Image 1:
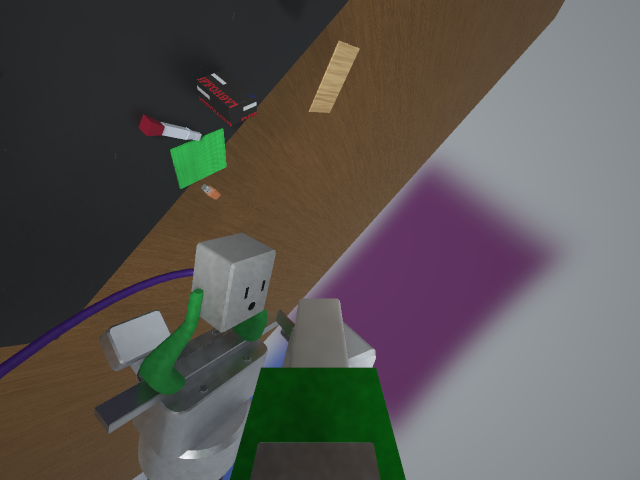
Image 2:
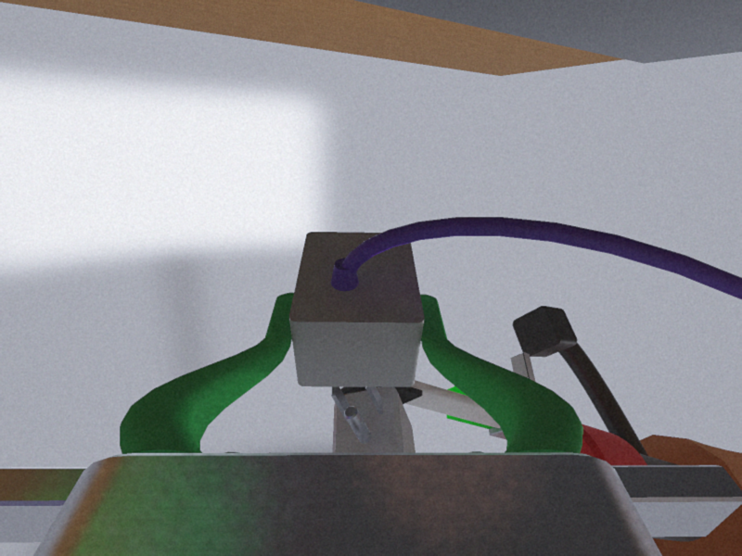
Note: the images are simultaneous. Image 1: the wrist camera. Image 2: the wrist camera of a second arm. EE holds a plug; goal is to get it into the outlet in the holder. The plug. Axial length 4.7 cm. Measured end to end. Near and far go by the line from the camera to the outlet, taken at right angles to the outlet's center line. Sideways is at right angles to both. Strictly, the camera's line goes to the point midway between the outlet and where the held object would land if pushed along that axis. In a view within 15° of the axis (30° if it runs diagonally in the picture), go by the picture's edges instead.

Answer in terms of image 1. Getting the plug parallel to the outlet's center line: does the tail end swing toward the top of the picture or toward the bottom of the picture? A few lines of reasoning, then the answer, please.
Tip at x=286, y=320
10 mm back along its center line: x=297, y=332
If it were straight, that would be at x=301, y=330
The difference has a component of 4.0 px toward the bottom of the picture
At about 2.13 px/mm, that's 4.0 / 2.13 = 1.9 mm
Its tail end leans asin(1.9 / 10) = 11° that way, so its tip points toward the top of the picture
Final answer: up

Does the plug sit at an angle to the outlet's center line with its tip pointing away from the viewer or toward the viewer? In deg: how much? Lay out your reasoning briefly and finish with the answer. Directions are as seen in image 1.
Tip at x=286, y=320
10 mm back along its center line: x=297, y=332
If it were straight, that would be at x=301, y=330
The difference has a component of 1.8 px toward the viewer
At about 0.73 px/mm, that's 1.8 / 0.73 = 2.5 mm
Its tail end leans asin(2.5 / 10) = 14° that way, so its tip points away from the viewer
Final answer: away, 14°

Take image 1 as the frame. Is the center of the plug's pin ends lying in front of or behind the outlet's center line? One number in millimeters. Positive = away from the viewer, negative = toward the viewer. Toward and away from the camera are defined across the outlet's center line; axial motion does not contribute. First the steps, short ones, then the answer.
Image 1: tip at x=286, y=320, outlet at x=253, y=297
Image 2: tip at x=350, y=396, outlet at x=345, y=348
Let g be the gap along the axis, d the offset away from image 1's camera, and s the offset downward in image 1
s ≈ 0.8 mm
In image 1 it looks 20.2 mm out along the axis: 0.86 g + 0.51 d = 20.2
In image 2 it looks 1.4 mm across the axis (right is positive): -0.79 d + 0.62 s = 1.4
Solving: g = 24.2 mm, d = -1.1 mm
Final answer: -1.1
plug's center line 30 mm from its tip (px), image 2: x=374, y=439
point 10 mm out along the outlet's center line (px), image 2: x=345, y=369
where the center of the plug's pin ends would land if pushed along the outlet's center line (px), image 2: x=350, y=348
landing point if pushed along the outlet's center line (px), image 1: x=251, y=298
